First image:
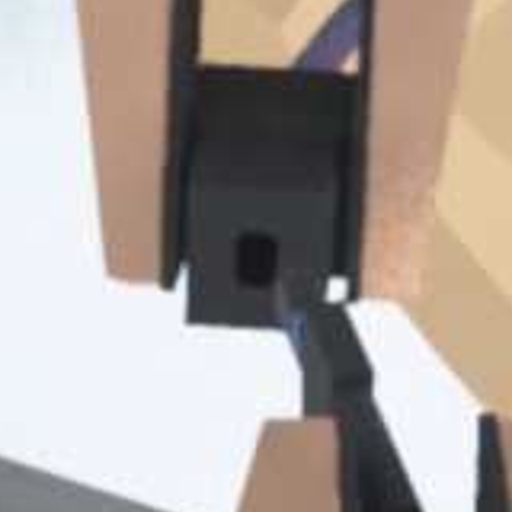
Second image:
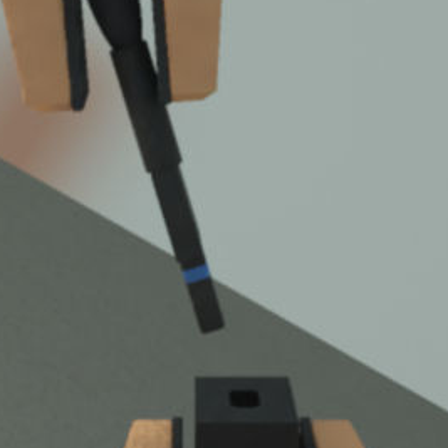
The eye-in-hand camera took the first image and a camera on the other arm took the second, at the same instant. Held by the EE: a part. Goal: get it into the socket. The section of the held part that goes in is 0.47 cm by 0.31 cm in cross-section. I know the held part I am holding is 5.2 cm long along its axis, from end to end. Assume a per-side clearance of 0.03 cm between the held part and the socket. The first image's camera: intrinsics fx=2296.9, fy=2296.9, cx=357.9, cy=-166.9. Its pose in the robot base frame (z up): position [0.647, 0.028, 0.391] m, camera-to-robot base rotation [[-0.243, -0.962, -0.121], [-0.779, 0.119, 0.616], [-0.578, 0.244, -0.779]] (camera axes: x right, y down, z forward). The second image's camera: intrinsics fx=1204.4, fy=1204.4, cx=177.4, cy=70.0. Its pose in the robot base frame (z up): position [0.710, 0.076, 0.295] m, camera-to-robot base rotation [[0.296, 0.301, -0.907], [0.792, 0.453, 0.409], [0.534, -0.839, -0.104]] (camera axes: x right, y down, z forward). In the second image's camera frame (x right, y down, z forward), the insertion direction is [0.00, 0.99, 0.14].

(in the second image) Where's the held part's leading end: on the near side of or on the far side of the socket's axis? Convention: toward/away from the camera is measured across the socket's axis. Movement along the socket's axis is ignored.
near side
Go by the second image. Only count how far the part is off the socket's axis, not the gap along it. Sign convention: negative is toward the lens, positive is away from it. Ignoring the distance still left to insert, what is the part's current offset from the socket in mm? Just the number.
-3.3
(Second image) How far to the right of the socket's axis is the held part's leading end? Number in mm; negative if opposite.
-4.0
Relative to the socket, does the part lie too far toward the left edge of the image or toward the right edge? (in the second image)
It lies too far toward the left edge.
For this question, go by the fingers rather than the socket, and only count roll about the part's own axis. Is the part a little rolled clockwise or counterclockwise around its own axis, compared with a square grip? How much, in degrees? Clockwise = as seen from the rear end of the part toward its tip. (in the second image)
0°
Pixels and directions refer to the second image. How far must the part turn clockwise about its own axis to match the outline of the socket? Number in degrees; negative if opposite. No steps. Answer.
2
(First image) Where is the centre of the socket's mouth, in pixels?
(256, 260)
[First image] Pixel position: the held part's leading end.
(295, 292)
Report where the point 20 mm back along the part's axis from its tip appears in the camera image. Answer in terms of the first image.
(350, 428)
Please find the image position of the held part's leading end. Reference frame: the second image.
(212, 325)
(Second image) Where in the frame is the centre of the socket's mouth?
(244, 398)
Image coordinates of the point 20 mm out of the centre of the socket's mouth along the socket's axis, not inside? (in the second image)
(245, 243)
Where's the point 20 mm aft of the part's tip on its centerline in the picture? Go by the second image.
(165, 170)
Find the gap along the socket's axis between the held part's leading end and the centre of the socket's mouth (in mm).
10.7
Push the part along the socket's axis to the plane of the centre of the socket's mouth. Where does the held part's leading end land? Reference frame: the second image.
(212, 409)
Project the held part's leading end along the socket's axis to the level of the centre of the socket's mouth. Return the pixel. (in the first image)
(304, 230)
